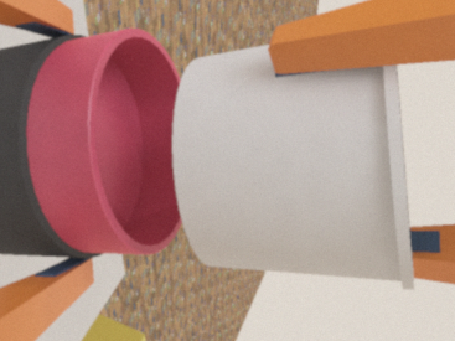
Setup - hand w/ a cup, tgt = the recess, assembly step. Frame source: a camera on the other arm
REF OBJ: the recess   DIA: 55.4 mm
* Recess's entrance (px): (150, 140)
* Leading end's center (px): (211, 160)
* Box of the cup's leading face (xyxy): [172, 57, 239, 265]
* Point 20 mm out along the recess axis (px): (222, 134)
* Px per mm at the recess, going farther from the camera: 1.7
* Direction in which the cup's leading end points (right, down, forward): [-0.88, 0.07, 0.47]
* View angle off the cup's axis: 72 degrees
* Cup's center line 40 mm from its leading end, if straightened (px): (394, 150)
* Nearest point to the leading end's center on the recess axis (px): (215, 135)
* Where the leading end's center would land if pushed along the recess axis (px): (145, 164)
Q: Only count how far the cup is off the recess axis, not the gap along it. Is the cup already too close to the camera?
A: Yes
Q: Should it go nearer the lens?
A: No
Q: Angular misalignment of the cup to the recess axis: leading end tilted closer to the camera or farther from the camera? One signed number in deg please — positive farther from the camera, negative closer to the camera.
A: -3
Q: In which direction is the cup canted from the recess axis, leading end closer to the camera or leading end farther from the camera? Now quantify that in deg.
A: Closer, 3 degrees
